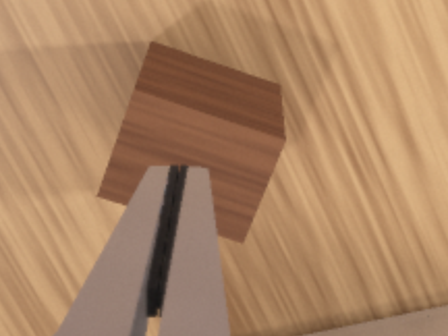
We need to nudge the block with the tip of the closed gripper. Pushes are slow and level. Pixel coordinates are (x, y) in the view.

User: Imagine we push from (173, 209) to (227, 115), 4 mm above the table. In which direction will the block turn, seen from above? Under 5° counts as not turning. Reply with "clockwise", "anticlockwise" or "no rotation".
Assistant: anticlockwise
